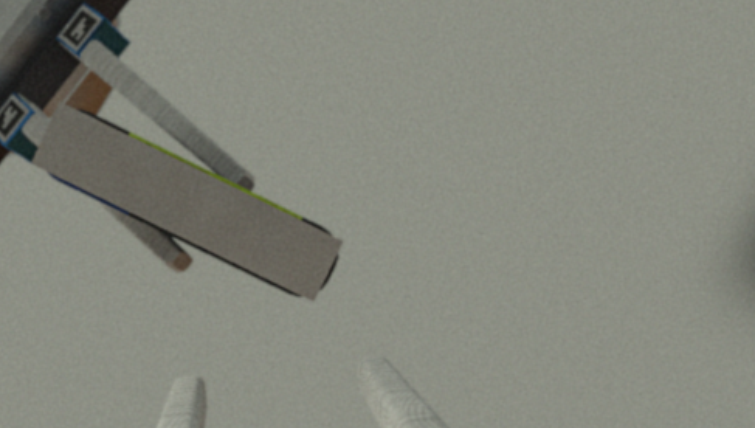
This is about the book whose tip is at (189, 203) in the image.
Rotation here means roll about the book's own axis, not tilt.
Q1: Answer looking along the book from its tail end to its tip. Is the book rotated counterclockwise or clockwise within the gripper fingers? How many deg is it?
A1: 14° clockwise
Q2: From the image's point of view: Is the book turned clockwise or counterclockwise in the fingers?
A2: Counterclockwise
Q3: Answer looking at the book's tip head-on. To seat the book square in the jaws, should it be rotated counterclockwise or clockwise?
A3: Clockwise
